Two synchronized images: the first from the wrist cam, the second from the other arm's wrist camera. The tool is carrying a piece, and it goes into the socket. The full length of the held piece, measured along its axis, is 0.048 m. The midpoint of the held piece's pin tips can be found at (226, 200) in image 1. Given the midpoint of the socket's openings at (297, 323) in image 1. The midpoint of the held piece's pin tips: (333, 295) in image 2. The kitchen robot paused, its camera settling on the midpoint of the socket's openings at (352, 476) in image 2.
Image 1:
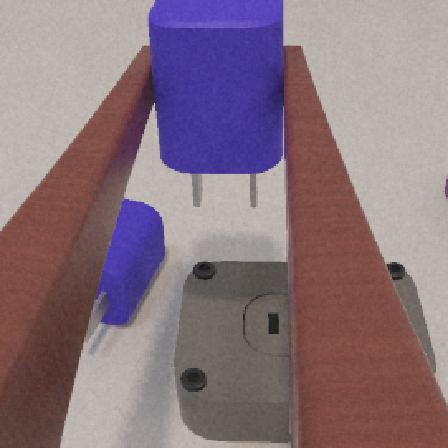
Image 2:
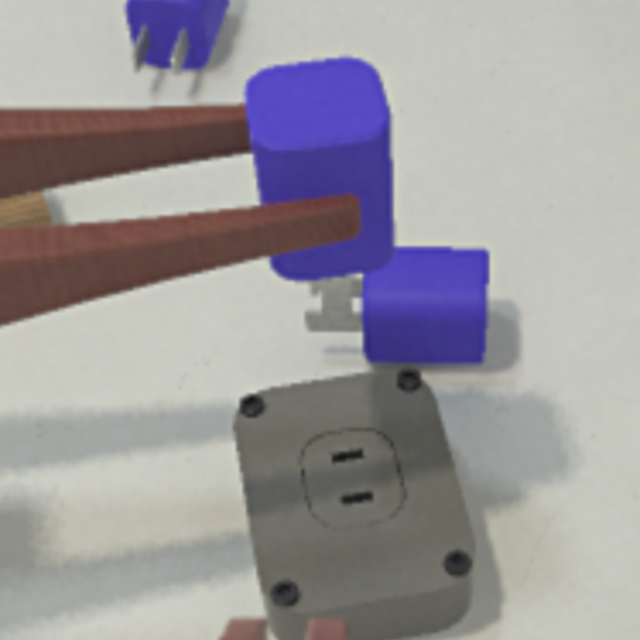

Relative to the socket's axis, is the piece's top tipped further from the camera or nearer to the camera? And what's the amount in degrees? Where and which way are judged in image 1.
0°
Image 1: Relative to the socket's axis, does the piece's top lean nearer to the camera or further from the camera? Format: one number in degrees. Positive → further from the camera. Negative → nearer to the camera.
0
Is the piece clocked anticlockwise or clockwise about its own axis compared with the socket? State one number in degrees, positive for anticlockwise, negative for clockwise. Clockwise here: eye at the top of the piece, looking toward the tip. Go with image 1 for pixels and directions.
-1
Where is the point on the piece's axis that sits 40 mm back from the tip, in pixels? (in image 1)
(219, 38)
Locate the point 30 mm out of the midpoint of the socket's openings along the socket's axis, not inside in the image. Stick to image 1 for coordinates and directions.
(304, 240)
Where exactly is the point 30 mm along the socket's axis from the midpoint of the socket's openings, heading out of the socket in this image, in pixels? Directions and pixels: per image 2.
(345, 394)
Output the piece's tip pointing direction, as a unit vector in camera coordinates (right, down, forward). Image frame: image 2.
[0.03, 0.54, 0.84]
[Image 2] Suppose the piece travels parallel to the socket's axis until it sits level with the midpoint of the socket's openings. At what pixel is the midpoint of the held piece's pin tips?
(343, 416)
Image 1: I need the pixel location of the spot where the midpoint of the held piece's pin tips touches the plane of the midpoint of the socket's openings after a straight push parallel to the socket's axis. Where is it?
(227, 319)
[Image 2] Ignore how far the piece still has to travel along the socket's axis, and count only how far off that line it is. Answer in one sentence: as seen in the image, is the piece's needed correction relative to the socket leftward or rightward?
Its needed correction is rightward.
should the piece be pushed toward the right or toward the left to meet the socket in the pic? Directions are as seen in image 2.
toward the right
